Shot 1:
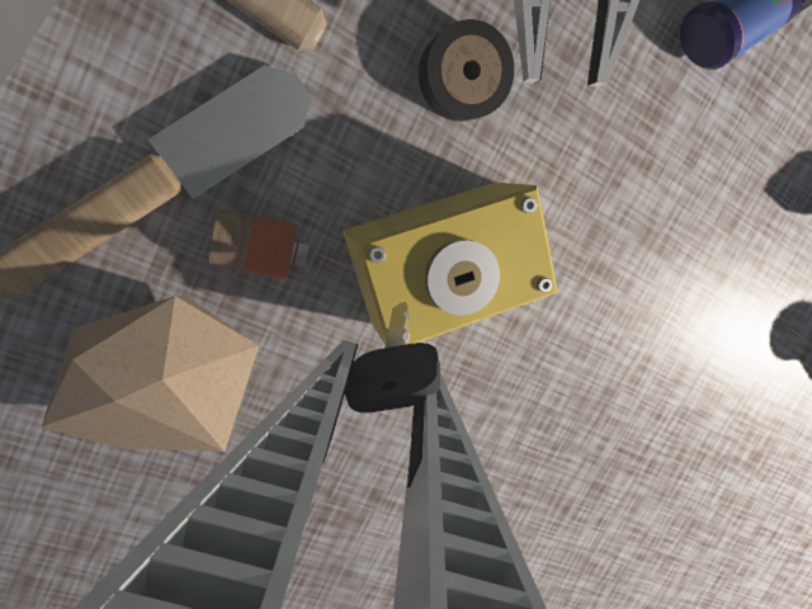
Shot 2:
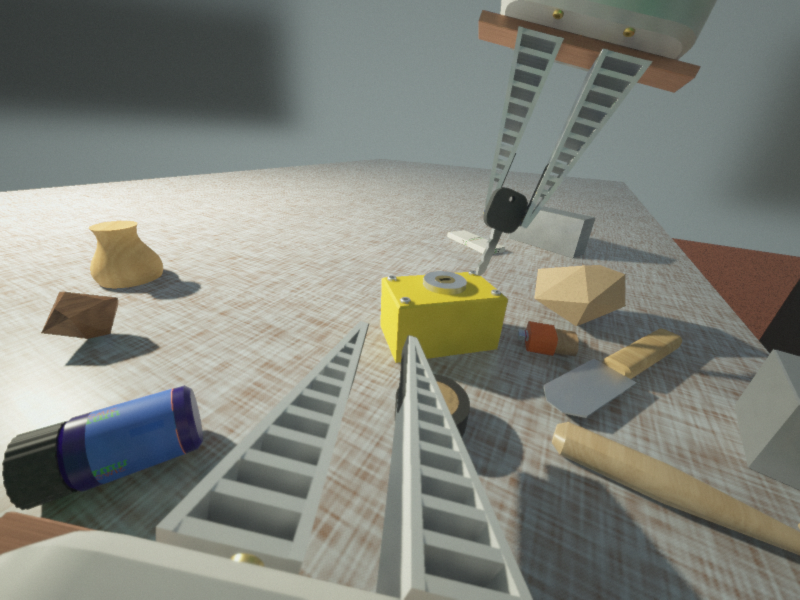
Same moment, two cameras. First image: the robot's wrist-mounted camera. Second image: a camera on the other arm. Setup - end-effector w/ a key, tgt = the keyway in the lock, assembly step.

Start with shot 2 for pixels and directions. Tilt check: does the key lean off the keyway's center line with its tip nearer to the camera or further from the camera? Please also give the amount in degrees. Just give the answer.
nearer, 15°

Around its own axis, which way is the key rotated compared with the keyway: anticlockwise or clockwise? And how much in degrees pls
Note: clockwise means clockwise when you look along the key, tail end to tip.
clockwise, 2°

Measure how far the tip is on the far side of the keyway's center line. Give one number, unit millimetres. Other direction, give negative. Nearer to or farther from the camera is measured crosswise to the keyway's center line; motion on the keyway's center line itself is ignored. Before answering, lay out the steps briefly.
Shot 2: tip at (477, 274), keyway at (445, 279)
Shot 1: tip at (403, 305), keyway at (464, 278)
Let g be the gap along the axis, d the offset away from shot 2's camera, and s the offset to the right in shot 2
s ≈ 19.6 mm
In shot 2 it looks 5.3 mm out along the axis: 0.92 g + 0.4 d - 0.02 s = 5.3
In shot 1 it looks 18.4 mm across the axis (down is positive): 0.95 d + 0.32 s = 18.4
Solving: g = 0.6 mm, d = 12.8 mm
Answer: 12.8

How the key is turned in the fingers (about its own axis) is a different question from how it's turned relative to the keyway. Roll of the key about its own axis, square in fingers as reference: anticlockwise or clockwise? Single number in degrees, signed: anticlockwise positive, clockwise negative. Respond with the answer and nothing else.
31

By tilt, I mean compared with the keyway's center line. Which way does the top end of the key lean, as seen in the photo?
Right

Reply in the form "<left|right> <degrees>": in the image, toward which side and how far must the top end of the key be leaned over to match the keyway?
left 14

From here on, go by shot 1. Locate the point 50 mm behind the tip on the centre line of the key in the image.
(390, 392)

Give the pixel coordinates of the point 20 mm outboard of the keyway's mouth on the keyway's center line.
(486, 291)

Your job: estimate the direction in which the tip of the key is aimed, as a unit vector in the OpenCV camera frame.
[0.06, -0.42, 0.90]

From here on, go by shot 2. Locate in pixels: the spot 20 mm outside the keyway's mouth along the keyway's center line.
(448, 248)

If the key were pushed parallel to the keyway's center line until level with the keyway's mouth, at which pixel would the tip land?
(477, 275)

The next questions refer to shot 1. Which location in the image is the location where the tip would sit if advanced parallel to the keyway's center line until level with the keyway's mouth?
(403, 305)

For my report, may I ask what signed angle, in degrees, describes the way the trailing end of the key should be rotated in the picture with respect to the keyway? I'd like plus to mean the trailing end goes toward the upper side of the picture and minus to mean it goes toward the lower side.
+11°

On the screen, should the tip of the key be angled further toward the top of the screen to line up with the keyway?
No

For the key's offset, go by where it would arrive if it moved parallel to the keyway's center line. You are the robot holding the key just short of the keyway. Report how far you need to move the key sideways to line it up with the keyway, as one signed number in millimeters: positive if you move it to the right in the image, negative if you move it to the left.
+21.9 mm
